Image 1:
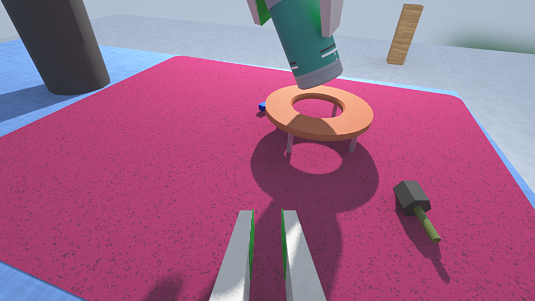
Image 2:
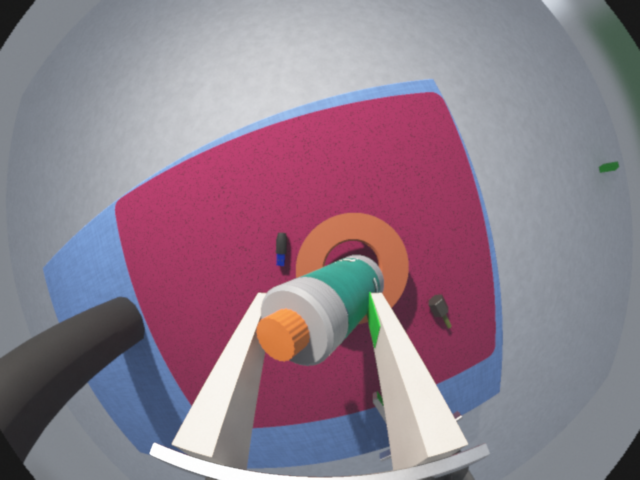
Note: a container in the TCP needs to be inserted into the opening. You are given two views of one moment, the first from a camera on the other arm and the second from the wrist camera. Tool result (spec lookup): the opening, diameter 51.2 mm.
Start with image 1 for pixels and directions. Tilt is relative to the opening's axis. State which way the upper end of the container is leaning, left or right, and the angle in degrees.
Left, 28.4 degrees
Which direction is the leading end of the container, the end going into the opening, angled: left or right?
right
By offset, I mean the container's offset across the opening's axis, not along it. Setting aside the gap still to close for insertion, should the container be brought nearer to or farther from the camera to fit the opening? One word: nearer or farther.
farther
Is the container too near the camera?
Yes
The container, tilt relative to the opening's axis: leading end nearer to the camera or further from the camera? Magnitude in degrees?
9.6° nearer
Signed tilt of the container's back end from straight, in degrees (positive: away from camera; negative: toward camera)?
+9.6°
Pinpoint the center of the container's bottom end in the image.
(320, 80)
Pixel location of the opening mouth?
(317, 104)
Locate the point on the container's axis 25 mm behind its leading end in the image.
(311, 54)
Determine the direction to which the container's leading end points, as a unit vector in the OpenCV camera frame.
[0.40, 0.85, 0.33]
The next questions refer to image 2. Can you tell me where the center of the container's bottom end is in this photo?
(358, 281)
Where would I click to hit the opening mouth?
(352, 269)
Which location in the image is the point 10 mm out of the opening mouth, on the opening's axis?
(354, 271)
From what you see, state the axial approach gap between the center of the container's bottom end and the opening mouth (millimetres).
26.4
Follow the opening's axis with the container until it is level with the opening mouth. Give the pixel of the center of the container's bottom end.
(353, 274)
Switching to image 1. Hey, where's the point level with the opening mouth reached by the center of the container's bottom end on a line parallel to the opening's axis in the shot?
(316, 106)
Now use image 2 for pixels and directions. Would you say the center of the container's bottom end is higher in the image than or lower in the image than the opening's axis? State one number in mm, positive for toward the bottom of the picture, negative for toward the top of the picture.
4.7
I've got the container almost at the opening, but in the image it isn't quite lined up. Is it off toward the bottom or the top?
bottom
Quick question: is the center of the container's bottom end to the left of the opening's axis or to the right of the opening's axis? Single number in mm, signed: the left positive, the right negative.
-1.1
